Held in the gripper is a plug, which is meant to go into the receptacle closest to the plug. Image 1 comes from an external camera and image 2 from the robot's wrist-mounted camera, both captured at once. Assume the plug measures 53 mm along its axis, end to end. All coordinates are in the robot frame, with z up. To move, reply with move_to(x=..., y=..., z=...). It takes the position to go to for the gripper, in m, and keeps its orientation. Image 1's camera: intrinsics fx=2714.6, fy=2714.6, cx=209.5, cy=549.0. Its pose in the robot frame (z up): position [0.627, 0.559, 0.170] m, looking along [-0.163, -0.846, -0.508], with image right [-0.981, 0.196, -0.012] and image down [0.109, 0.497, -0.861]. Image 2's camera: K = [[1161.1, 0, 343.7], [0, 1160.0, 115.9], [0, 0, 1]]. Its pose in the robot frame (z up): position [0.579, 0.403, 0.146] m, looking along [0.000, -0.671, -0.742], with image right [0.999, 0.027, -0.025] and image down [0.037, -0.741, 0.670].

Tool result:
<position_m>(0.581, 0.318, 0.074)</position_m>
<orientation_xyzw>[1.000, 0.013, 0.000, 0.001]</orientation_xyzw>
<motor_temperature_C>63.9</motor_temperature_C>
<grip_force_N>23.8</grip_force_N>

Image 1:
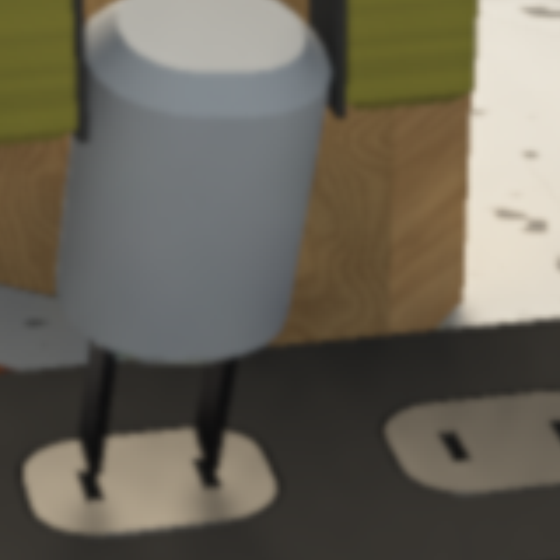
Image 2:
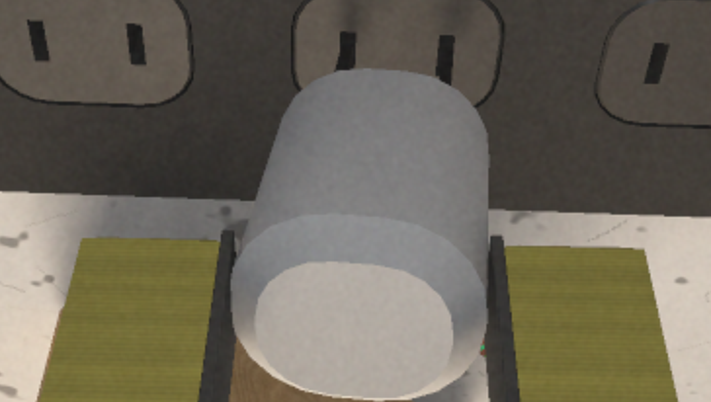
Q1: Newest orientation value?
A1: [1.000, 0.013, 0.000, 0.001]
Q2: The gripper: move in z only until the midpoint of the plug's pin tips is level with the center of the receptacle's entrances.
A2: move_to(x=0.581, y=0.318, z=0.071)
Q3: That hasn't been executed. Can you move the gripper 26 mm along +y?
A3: move_to(x=0.581, y=0.344, z=0.074)
